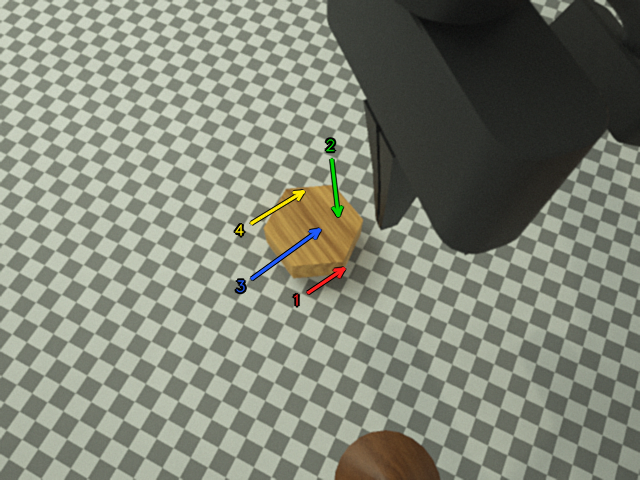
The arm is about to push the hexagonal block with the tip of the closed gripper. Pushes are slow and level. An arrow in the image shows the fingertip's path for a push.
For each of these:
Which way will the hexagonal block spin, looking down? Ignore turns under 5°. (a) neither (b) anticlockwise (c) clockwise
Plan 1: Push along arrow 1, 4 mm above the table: b
